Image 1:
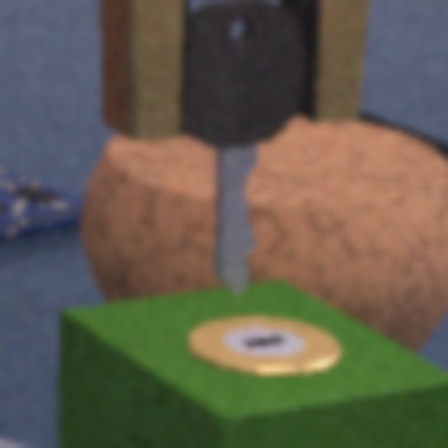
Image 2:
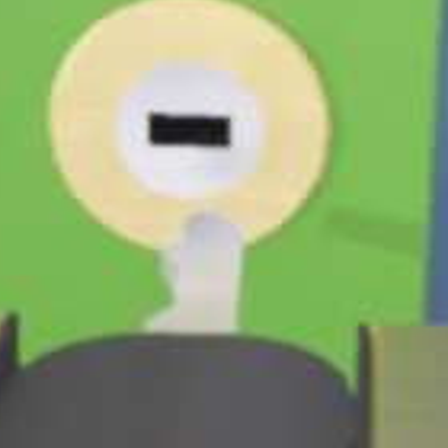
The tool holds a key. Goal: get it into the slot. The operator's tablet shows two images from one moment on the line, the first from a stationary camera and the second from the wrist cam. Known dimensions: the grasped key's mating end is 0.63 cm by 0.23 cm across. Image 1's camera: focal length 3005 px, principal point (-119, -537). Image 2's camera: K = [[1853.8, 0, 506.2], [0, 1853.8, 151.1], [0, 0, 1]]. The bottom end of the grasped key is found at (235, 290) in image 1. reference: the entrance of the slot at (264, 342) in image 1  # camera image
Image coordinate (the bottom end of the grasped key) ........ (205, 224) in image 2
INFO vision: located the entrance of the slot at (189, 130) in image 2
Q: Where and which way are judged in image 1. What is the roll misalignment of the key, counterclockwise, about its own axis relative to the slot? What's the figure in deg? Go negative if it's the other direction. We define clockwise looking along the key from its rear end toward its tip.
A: 0
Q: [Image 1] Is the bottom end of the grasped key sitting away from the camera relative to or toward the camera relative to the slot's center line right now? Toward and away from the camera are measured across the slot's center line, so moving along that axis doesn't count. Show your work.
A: Image 1: tip at (235, 290), slot at (264, 342)
Image 2: tip at (205, 224), slot at (189, 130)
Let g be the gap along the axis, d the offset away from image 1's camera, and s the offset to the right in image 1
s ≈ -4.6 mm
In image 1 it looks 7.5 mm out along the axis: 0.95 g + 0.33 d = 7.5
In image 2 it looks 7.2 mm out along the axis: 0.36 g + 0.88 d - 0.32 s = 7.2
Solving: g = 6.6 mm, d = 3.8 mm
Answer: Away
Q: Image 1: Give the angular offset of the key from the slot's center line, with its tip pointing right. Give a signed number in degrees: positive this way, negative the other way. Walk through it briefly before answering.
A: Tip at (235, 290)
30 mm back along its center line: (236, 101)
If it were straight, that would be at (240, 100)
The difference has a component of 3.9 px left
At about 6.48 px/mm, that's 3.9 / 6.48 = 0.6 mm
Its rear end leans asin(0.6 / 30) = 1° that way, so its tip points right
Answer: 1
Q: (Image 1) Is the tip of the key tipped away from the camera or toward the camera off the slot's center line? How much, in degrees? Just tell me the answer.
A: Away, 1 deg
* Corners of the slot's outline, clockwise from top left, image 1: (239, 342), (278, 336), (289, 342), (250, 348)
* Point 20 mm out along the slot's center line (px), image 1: (267, 214)
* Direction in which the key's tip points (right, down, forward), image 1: [0.00, 1.00, 0.06]
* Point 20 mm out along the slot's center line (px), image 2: (166, 223)
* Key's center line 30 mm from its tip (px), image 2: (181, 399)
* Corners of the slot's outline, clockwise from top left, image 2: (147, 111), (232, 115), (231, 149), (147, 146)
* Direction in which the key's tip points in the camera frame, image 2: [-0.10, -0.36, 0.93]
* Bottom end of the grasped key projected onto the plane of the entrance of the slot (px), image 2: (211, 193)
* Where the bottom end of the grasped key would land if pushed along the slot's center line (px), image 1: (234, 332)
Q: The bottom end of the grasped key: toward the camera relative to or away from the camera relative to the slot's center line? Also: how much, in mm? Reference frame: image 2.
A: Away, 5.3 mm
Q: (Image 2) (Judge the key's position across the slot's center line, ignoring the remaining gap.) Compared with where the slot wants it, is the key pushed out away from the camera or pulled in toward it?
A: Pushed out
